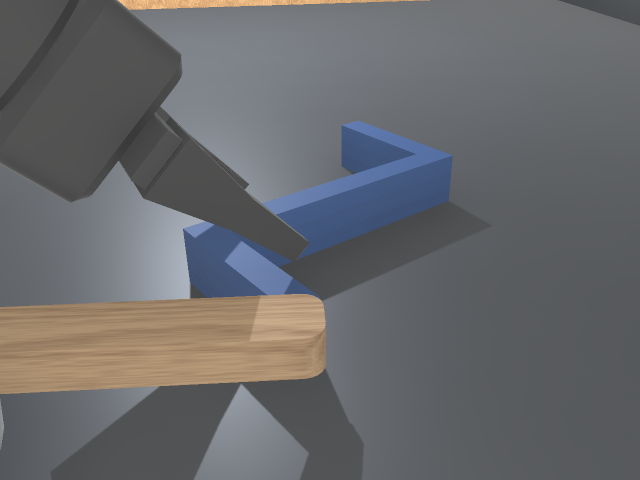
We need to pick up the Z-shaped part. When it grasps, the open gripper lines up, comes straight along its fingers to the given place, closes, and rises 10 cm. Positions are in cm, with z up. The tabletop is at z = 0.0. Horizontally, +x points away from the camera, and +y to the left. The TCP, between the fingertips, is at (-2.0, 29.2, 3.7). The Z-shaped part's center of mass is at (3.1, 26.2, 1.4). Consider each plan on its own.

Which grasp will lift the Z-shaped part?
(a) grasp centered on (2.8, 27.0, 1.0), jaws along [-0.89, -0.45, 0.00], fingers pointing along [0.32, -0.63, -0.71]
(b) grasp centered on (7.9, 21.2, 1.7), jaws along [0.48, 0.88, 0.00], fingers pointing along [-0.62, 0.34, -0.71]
(a)

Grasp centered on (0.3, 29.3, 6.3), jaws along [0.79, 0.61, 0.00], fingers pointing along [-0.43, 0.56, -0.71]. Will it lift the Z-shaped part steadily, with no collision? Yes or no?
No

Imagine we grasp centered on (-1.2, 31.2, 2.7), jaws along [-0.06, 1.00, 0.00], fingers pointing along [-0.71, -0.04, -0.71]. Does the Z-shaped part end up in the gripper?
No

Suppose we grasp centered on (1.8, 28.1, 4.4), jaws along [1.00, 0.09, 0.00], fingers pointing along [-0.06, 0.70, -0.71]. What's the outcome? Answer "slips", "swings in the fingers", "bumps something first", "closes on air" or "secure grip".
closes on air

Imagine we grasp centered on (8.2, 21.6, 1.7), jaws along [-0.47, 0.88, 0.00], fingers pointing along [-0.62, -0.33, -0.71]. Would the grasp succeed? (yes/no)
yes

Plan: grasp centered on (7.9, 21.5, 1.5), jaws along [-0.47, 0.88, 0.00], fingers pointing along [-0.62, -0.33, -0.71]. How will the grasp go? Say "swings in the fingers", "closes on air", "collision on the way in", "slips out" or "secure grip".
secure grip

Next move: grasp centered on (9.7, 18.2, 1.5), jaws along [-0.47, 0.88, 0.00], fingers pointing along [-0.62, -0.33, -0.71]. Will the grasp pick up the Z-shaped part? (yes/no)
no

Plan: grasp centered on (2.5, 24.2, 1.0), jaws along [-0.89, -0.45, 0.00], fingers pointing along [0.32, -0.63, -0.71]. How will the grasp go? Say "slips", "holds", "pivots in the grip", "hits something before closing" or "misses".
holds
